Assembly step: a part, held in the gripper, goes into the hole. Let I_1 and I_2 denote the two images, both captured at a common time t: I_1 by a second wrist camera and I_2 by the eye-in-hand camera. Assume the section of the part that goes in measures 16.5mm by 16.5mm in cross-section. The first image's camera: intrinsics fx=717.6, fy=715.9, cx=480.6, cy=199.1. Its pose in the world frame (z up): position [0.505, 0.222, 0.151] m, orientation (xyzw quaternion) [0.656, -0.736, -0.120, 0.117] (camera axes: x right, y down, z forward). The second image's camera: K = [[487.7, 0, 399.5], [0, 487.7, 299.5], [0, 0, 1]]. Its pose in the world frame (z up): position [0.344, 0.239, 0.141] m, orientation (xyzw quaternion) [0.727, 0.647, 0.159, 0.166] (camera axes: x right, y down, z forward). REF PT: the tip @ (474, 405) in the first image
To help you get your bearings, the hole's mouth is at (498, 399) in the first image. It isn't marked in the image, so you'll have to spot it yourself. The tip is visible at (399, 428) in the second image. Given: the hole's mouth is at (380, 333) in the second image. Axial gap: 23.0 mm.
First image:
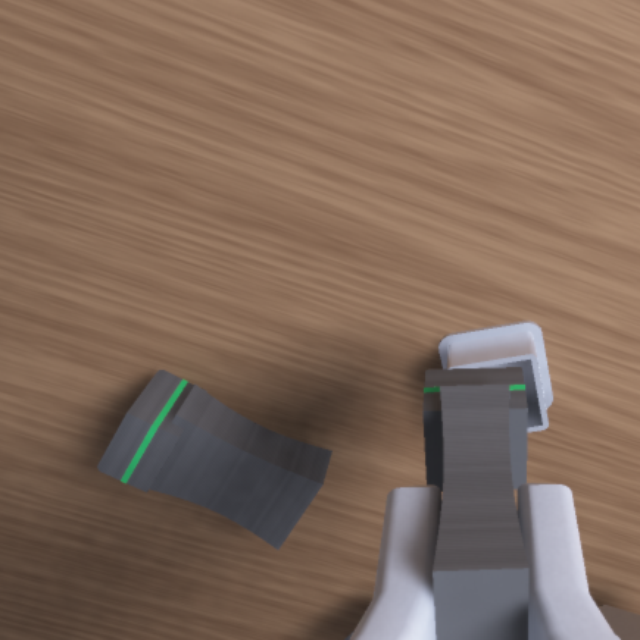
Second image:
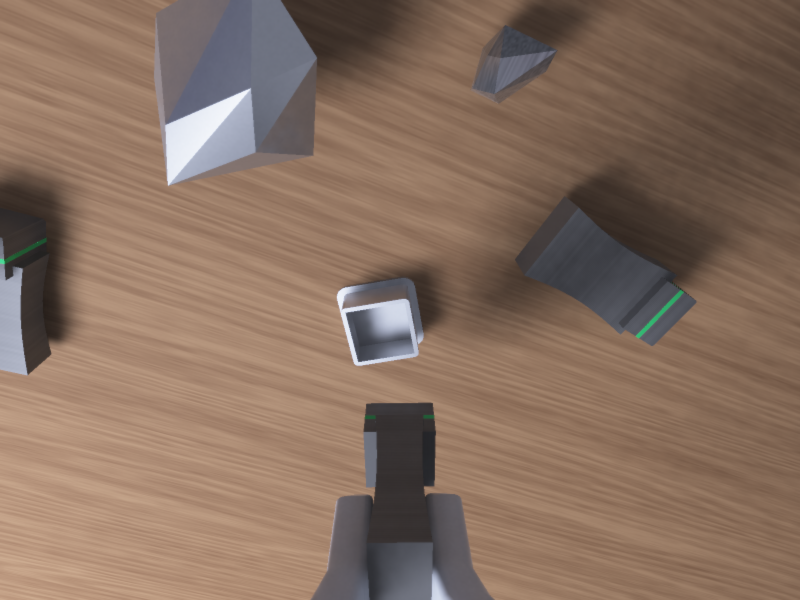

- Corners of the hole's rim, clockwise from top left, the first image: (452, 372), (531, 359), (543, 425), (466, 437)
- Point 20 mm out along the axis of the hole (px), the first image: (502, 462)
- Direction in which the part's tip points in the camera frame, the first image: [-0.03, -0.38, 0.93]
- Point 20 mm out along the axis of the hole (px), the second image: (379, 374)
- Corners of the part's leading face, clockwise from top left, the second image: (368, 403), (430, 402), (430, 452), (370, 452)
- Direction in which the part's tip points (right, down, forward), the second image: [0.00, -0.40, 0.92]
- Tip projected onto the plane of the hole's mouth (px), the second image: (398, 375)
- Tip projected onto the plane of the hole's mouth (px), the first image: (473, 338)

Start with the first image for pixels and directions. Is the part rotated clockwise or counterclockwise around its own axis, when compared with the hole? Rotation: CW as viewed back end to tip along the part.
Clockwise

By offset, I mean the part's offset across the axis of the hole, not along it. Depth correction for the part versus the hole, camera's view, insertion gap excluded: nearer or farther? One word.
farther

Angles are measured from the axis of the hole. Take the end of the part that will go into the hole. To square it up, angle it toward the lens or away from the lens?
Away from the lens

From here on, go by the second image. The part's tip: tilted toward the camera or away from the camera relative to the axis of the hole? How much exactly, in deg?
3° away

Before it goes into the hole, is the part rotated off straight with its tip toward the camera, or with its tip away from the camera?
It's rotated with its tip away from the camera.
